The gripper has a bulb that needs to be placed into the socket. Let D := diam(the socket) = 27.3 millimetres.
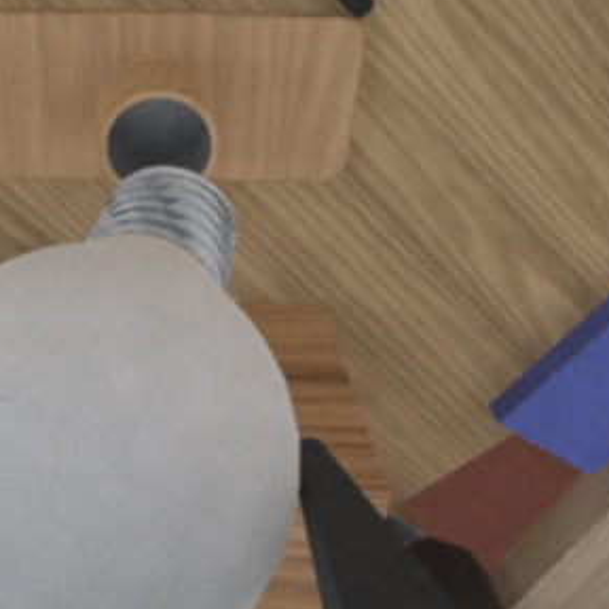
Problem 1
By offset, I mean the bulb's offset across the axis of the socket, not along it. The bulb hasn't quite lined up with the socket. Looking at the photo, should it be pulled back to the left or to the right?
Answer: It should be pulled back to the left.
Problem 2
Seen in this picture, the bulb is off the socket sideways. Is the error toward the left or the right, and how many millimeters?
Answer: Toward the right, 1 mm
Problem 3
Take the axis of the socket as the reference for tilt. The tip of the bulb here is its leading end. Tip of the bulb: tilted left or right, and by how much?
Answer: Right by 13°
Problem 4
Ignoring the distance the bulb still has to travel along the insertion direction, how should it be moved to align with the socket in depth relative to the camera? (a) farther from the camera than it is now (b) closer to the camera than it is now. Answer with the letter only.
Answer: a
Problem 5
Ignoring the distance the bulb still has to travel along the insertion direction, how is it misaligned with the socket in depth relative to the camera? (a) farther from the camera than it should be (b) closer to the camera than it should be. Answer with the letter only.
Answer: b
